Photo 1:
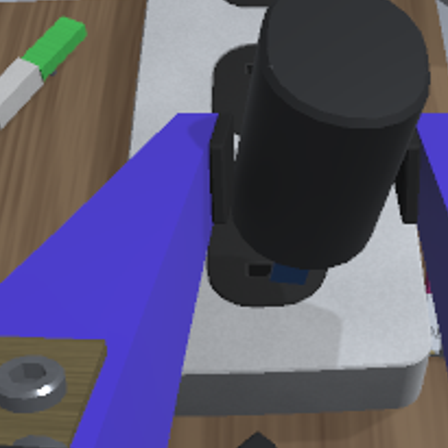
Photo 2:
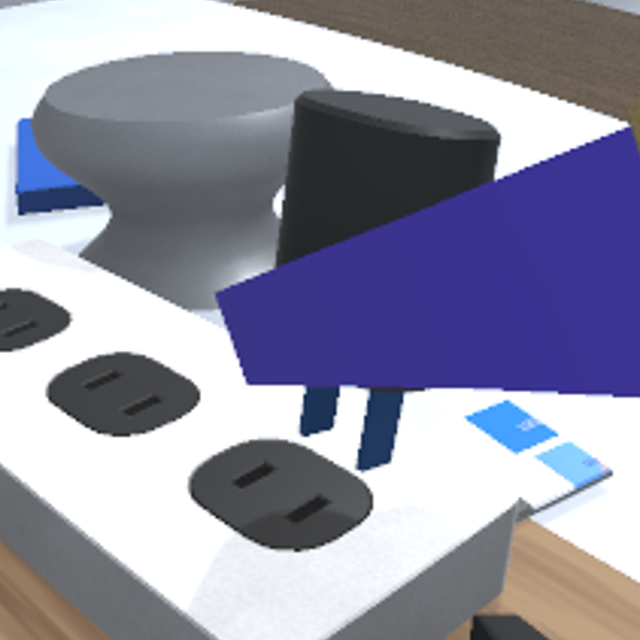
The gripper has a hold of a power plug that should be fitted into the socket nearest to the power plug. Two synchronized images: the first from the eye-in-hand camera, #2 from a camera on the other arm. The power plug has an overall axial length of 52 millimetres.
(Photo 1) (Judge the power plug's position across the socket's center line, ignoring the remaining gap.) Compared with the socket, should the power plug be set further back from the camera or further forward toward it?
Further back

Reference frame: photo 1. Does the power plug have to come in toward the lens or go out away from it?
out

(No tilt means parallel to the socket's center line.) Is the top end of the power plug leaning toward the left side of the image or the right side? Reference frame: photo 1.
Right side

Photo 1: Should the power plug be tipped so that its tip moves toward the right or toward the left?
Its tip should move toward the right.

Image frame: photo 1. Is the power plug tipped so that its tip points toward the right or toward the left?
Its tip points toward the left.

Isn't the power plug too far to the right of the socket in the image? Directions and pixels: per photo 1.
Yes

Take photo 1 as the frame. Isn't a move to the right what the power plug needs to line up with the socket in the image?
No

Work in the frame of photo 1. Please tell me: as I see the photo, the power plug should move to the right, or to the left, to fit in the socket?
To the left
